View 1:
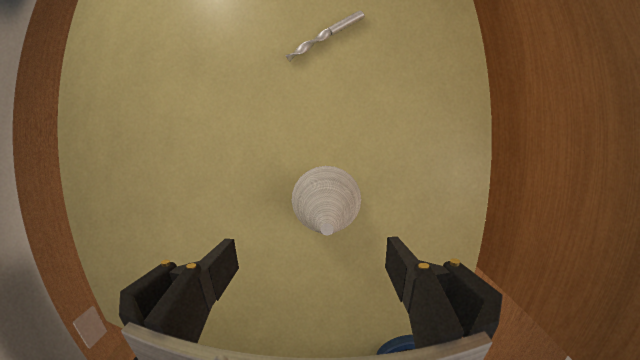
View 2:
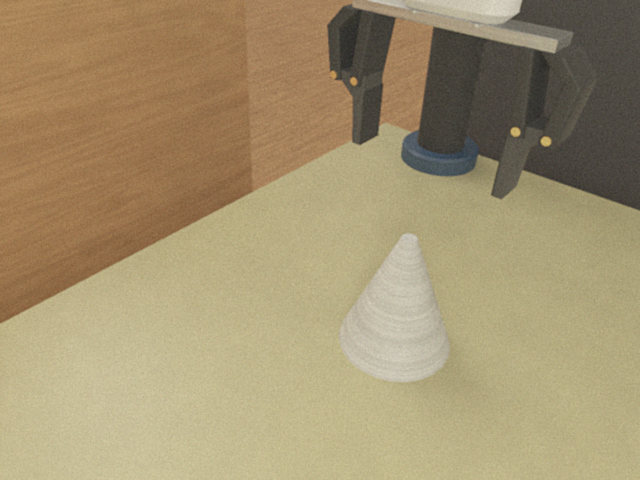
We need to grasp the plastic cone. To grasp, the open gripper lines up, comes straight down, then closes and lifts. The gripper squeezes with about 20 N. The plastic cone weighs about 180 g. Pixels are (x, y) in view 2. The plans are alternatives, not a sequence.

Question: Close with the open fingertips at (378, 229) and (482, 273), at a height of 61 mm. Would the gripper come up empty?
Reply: Yes.

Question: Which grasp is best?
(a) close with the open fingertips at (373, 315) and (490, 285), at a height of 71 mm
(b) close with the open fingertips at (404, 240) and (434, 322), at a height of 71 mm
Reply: (b)
